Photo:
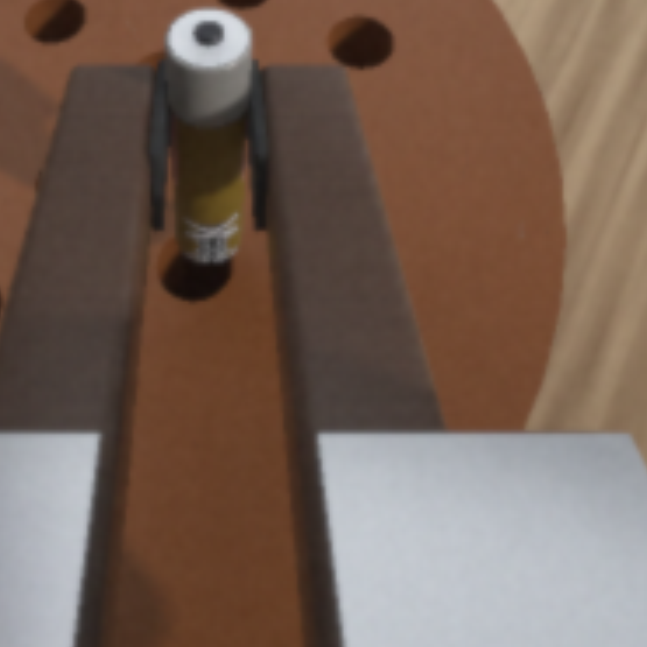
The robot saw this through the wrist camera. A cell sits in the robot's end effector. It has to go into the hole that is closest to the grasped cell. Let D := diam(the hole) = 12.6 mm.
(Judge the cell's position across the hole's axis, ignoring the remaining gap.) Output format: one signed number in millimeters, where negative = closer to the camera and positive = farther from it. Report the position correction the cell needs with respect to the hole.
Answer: -1.4
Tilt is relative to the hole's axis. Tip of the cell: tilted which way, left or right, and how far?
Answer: 5.3° to the left
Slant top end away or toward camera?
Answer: toward
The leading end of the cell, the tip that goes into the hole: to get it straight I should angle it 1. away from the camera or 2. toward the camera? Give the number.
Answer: 1
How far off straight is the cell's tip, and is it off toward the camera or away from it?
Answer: 6.1°, toward the camera
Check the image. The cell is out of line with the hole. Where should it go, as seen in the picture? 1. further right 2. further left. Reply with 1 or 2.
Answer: 2
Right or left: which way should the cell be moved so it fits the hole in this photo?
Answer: left
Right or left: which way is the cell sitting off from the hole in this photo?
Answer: right
